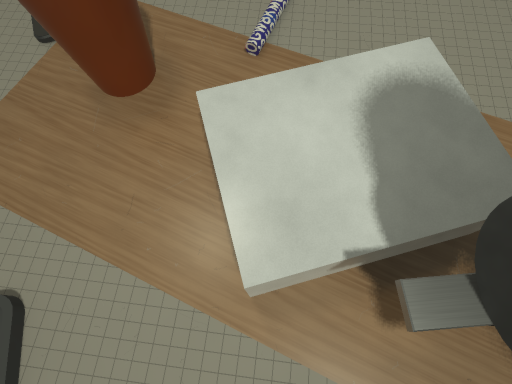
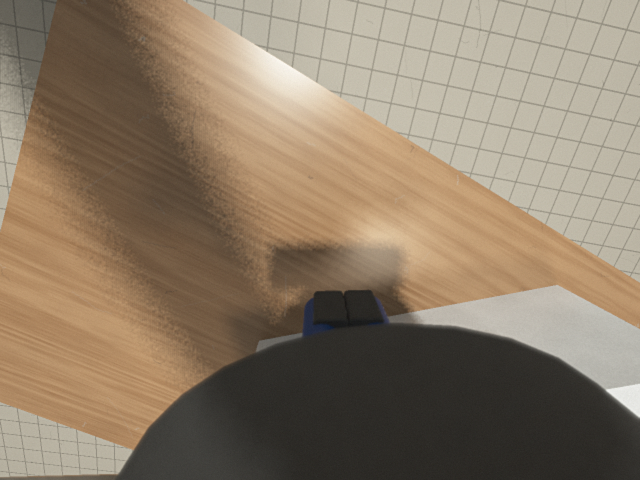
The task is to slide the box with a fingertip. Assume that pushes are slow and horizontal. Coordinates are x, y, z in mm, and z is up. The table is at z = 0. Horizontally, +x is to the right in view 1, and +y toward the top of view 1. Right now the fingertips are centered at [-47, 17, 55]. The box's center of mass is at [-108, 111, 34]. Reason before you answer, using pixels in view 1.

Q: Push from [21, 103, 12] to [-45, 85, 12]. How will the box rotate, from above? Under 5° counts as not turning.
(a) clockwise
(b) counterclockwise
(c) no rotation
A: Center of mass: [340, 166]
Path: [503, 186] to [421, 209]
Looking along the push, its line passes 42 mm left of the center of mass.
Pushing on the left turns it clockwise.
Answer: a
